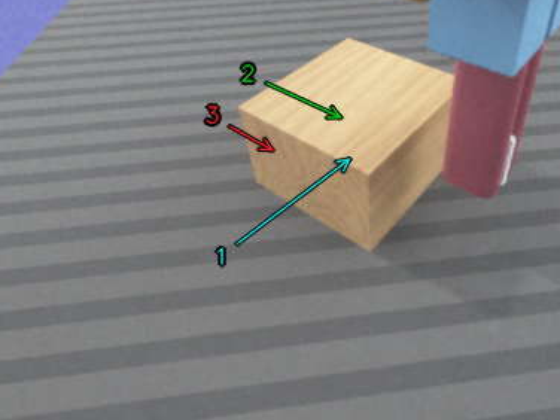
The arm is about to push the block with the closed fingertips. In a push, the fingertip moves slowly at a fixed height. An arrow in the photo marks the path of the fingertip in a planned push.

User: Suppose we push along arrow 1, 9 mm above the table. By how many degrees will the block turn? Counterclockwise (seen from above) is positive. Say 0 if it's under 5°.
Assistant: 0
